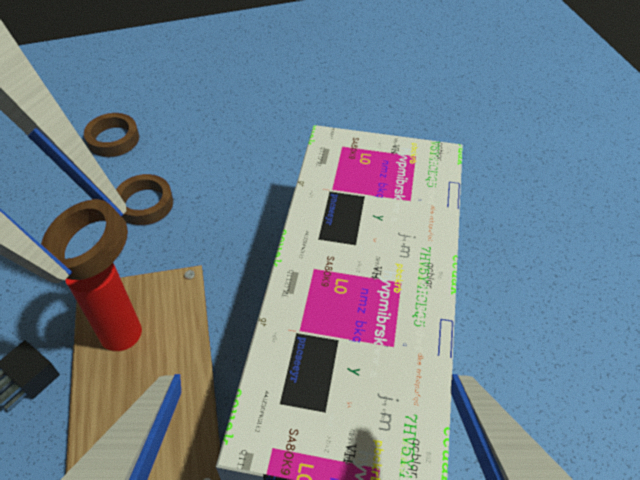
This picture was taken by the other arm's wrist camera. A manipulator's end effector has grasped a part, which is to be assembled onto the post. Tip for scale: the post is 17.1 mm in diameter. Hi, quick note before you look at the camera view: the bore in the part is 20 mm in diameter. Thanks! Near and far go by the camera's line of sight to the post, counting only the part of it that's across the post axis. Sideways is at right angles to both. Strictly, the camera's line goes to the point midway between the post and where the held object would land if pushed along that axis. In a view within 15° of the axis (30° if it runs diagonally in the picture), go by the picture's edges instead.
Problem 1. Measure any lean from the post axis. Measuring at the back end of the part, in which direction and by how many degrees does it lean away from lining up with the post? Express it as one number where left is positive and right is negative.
+15.1°
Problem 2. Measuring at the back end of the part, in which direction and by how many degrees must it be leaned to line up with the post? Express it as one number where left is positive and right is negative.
-15.1°
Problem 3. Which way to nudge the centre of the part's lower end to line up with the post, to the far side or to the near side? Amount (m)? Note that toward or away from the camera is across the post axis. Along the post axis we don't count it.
near side, 0.001 m
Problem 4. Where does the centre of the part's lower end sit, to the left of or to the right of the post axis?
right
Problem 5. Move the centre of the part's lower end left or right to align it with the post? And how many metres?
left, 0.004 m
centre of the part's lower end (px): (91, 245)
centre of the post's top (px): (90, 272)
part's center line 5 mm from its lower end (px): (82, 237)
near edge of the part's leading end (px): (103, 271)
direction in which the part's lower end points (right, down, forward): [0.27, 0.56, 0.79]
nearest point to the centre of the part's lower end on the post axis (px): (79, 251)
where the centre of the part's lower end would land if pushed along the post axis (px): (101, 266)
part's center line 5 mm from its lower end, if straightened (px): (86, 236)
